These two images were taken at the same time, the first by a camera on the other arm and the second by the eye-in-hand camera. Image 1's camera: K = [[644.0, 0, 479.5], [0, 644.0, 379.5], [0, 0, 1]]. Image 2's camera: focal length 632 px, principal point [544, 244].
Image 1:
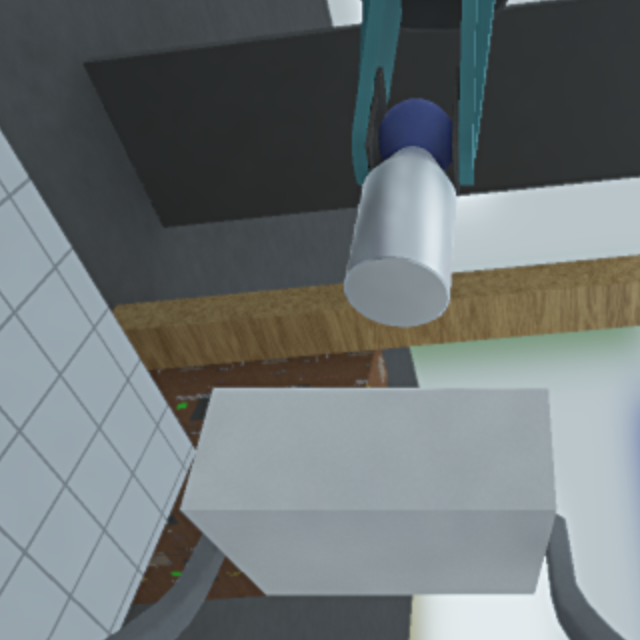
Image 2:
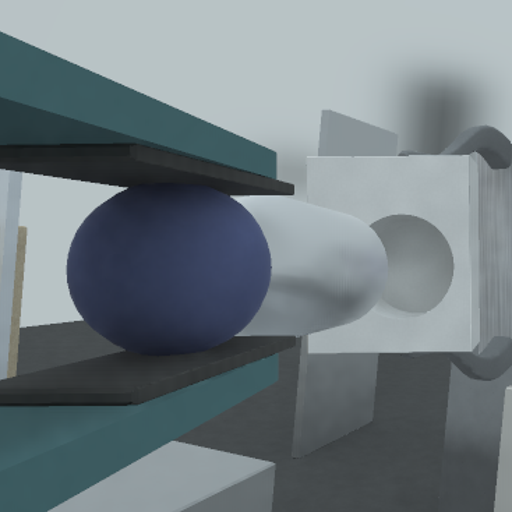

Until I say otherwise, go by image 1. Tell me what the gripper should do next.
Shift the grasped pawn 5 mm towards the camera. Then guide it straight in.
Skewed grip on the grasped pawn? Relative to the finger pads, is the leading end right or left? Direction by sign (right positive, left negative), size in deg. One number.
-2
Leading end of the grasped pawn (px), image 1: [396, 295]
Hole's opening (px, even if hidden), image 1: [375, 442]
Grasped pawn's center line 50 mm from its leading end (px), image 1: [414, 165]
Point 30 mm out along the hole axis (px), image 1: [387, 327]
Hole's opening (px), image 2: [401, 266]
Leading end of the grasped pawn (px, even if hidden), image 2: [331, 269]
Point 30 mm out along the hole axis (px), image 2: [373, 269]
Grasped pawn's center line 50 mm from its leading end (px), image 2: [219, 268]
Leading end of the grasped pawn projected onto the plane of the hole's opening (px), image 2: [382, 264]
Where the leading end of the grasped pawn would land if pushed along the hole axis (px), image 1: [381, 455]
